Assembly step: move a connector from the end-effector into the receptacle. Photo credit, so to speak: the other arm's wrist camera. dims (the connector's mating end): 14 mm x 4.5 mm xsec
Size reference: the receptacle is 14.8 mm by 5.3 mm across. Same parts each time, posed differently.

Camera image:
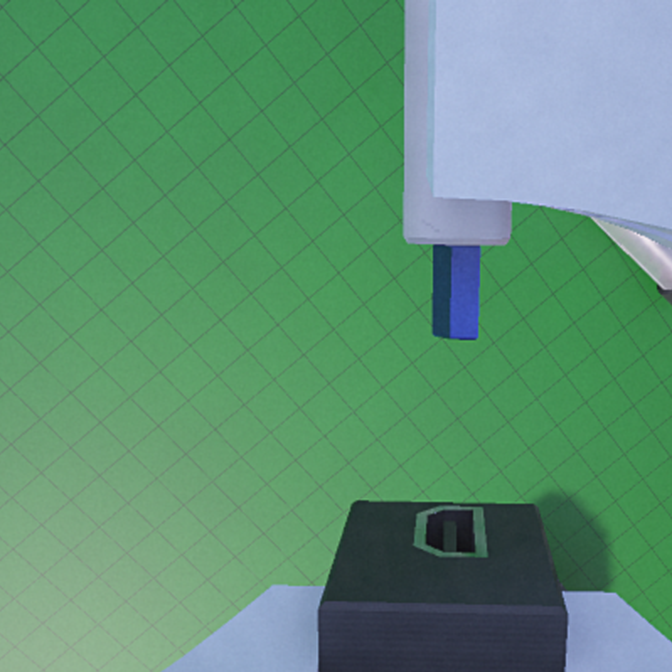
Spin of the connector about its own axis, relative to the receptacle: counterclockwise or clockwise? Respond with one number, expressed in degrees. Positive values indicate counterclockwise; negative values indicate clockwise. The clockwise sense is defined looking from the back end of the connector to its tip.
0

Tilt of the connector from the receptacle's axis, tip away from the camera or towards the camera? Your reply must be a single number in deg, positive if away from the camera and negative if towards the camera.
0

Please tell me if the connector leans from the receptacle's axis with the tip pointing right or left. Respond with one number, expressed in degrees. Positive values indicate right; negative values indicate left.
0

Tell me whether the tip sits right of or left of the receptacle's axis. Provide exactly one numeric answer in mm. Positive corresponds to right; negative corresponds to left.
0.0

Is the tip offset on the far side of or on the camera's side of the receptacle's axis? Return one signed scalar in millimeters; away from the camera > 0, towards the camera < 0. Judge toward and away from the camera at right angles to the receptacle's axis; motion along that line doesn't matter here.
0.0

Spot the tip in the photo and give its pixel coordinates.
(454, 330)

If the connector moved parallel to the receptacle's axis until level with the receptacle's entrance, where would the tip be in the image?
(450, 530)

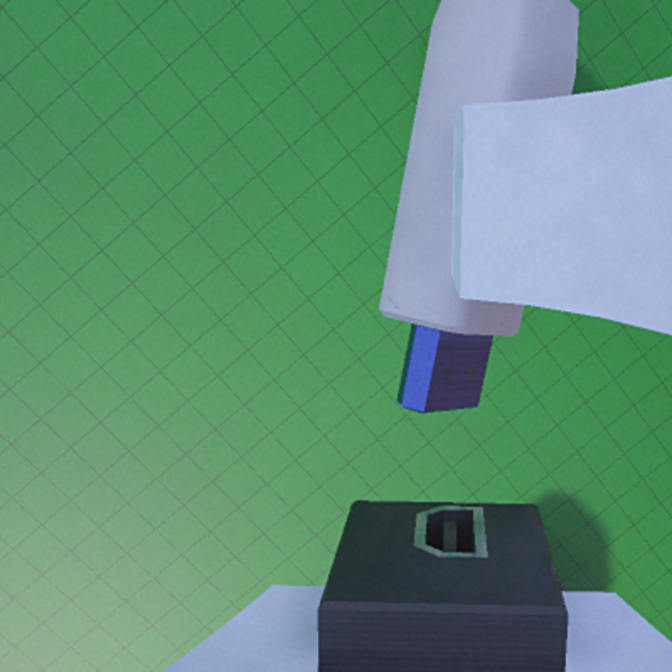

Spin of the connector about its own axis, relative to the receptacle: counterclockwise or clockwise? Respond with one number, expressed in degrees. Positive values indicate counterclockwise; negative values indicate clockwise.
-27

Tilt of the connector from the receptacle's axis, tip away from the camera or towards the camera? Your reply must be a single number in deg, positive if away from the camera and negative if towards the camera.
-3

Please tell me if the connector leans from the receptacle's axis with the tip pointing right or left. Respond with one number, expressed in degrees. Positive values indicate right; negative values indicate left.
-11

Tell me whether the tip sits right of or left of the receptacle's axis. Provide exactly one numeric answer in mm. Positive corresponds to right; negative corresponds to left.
-2.0

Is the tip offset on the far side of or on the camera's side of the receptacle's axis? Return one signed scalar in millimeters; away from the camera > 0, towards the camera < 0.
5.8

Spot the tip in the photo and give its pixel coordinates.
(434, 406)

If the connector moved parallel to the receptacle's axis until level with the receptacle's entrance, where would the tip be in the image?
(432, 513)

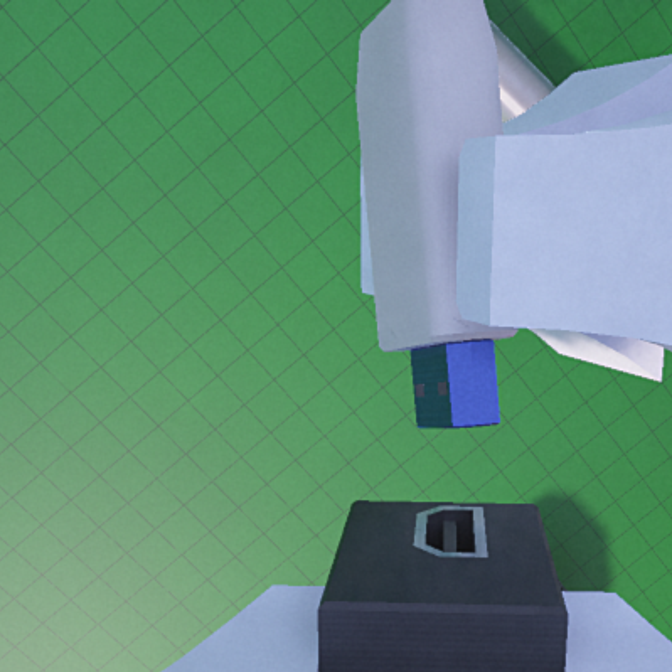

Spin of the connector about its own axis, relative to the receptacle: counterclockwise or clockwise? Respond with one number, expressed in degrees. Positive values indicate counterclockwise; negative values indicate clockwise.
25

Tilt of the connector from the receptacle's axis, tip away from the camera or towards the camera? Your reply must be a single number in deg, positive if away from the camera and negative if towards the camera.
-10

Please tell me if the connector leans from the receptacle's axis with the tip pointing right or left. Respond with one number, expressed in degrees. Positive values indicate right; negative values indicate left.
6

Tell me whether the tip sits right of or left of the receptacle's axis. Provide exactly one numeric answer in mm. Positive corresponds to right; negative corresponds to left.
0.0

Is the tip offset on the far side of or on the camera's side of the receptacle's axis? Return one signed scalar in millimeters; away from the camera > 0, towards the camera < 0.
4.1

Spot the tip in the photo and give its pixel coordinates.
(452, 426)

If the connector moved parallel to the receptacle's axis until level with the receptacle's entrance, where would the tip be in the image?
(450, 518)

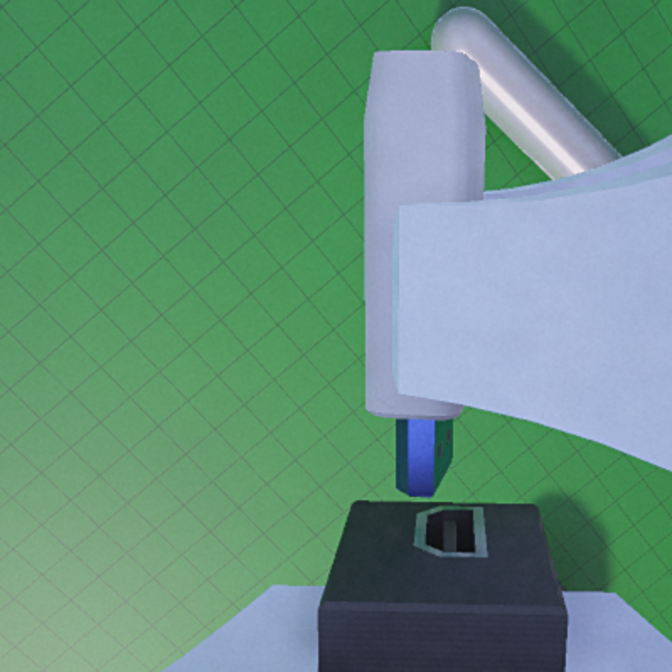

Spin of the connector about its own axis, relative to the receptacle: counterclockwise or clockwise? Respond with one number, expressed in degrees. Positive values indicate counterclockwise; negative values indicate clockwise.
-8

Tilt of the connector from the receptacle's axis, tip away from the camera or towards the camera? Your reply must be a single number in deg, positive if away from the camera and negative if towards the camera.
1

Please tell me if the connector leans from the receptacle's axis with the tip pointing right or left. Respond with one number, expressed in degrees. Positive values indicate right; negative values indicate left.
0

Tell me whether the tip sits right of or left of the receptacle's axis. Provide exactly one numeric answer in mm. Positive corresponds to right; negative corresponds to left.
-3.0

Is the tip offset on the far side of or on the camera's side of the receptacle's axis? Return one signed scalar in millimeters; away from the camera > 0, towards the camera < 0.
4.7

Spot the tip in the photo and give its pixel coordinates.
(423, 478)

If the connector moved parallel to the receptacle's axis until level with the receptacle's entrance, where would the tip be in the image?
(423, 516)

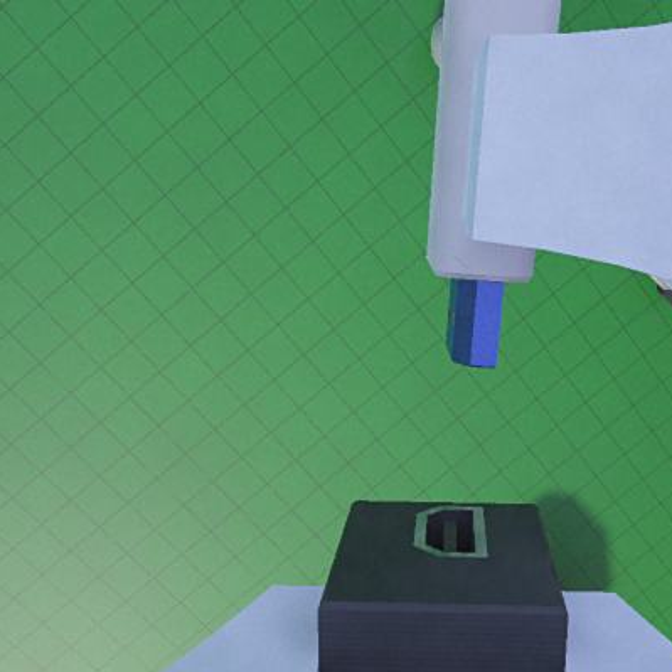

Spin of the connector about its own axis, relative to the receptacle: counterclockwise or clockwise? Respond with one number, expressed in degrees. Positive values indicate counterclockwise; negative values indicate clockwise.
4

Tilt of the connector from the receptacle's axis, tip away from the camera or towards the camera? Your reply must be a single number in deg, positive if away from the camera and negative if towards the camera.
1

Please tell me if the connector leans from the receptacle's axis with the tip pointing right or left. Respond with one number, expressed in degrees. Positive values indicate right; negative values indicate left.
-3

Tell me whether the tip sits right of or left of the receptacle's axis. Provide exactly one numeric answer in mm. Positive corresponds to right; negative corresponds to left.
1.6

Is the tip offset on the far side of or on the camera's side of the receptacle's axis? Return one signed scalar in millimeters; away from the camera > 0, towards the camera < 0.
5.3

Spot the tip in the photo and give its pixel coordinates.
(468, 355)

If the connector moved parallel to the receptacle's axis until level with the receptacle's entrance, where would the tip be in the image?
(464, 515)

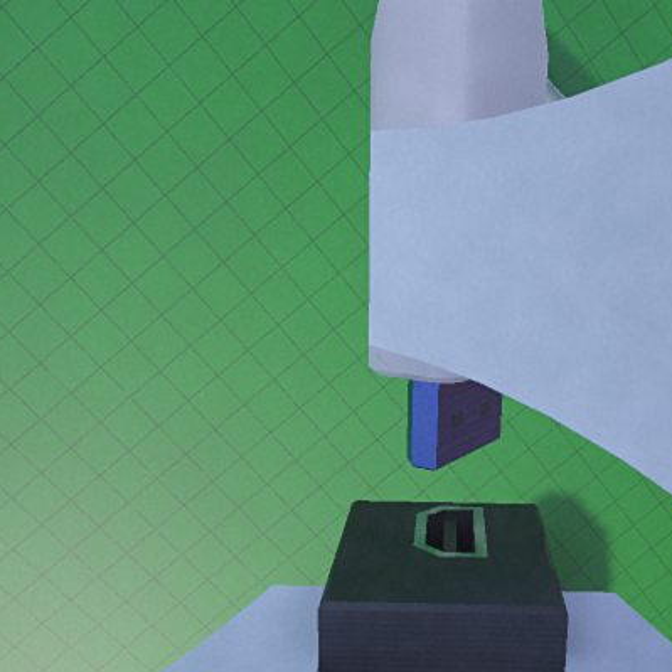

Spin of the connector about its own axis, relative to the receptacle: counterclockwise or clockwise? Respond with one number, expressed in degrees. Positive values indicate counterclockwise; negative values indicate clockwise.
-28

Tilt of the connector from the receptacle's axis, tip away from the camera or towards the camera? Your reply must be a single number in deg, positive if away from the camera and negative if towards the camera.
2

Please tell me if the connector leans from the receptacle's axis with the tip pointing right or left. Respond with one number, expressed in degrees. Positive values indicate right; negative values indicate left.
-1

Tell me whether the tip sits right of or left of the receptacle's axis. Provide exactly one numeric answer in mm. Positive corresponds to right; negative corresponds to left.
-0.2

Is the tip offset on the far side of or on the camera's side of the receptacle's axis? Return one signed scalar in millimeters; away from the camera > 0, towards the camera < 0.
-5.3

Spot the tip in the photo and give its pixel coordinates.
(450, 451)

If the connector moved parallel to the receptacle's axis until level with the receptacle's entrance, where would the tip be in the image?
(448, 546)

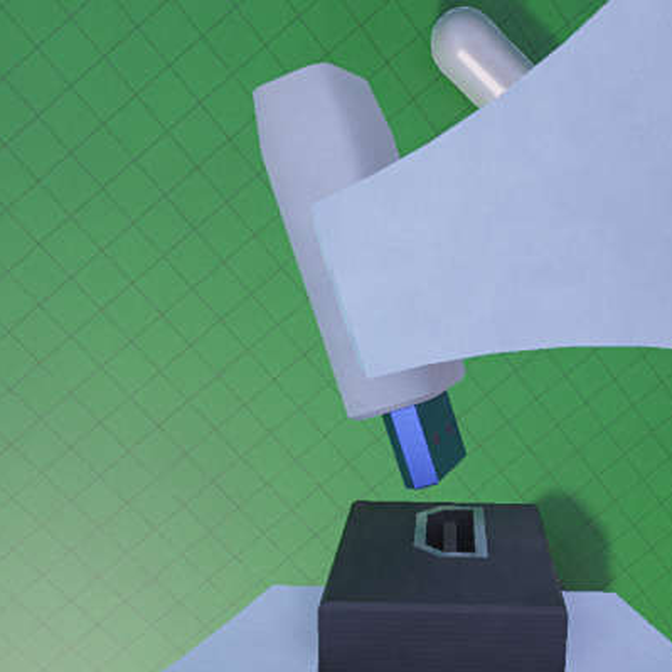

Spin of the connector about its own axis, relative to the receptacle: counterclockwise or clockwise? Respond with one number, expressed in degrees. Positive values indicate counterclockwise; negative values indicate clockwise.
-13

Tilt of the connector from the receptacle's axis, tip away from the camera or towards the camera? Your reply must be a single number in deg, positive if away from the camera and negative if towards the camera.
-6

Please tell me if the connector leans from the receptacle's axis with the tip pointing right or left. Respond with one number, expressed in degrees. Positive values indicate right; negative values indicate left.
18

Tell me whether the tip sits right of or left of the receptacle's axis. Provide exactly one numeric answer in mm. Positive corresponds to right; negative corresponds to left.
-1.7

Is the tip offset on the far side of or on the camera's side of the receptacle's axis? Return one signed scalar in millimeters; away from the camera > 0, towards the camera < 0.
5.2

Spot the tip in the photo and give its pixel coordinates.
(435, 474)

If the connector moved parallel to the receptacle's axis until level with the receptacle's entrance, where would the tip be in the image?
(435, 515)

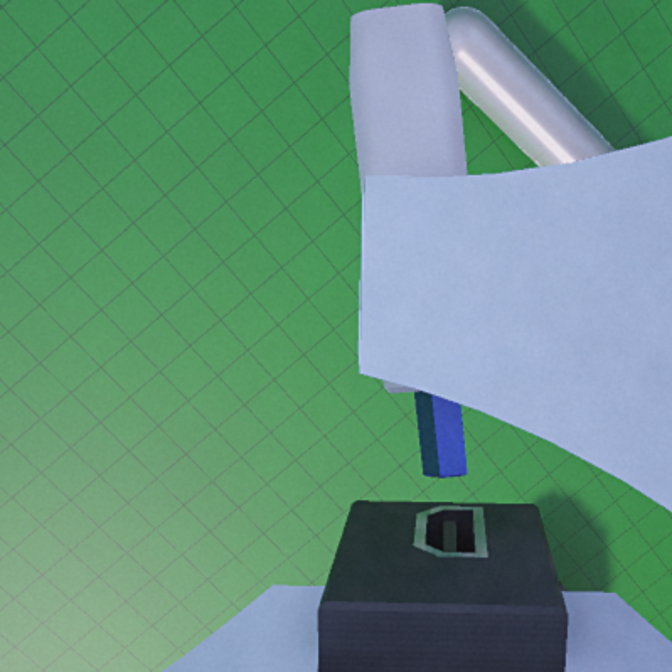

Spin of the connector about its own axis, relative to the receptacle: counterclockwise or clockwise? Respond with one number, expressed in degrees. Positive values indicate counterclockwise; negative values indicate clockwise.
0

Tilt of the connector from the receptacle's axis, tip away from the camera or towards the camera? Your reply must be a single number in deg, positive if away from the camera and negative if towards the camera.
-6

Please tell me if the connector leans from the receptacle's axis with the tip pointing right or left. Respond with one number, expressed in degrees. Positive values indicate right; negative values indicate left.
7

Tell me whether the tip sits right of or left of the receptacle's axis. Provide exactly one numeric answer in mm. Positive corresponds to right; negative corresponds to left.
-0.6

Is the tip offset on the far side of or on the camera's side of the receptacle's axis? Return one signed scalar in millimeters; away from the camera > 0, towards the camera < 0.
-1.5

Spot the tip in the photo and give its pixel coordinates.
(445, 466)

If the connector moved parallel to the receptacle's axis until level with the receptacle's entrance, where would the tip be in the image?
(444, 534)
